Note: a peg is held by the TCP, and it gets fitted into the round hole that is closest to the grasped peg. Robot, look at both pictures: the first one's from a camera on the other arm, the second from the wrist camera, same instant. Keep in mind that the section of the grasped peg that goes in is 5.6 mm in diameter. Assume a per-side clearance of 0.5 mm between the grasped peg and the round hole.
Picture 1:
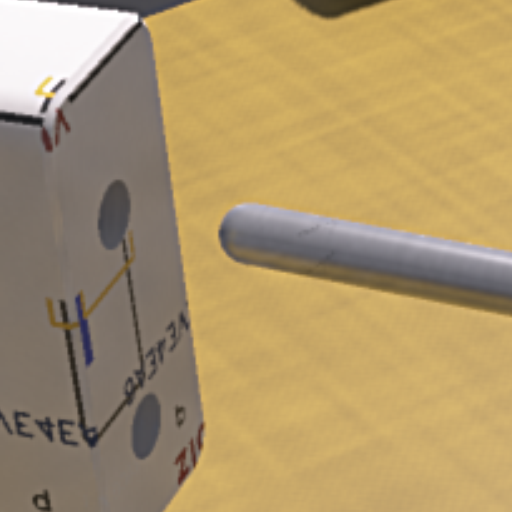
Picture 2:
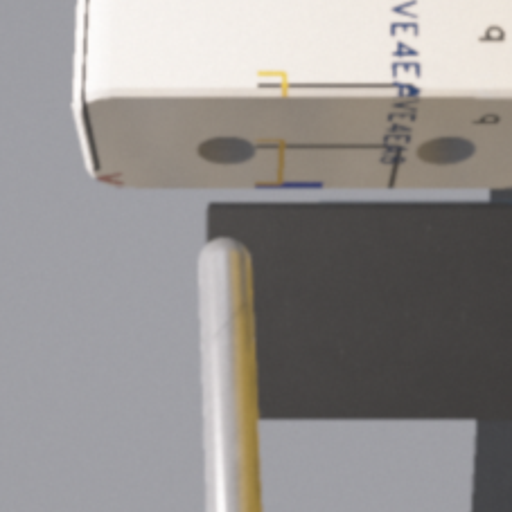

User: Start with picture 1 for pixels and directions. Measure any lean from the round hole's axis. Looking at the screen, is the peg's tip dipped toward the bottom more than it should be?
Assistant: No
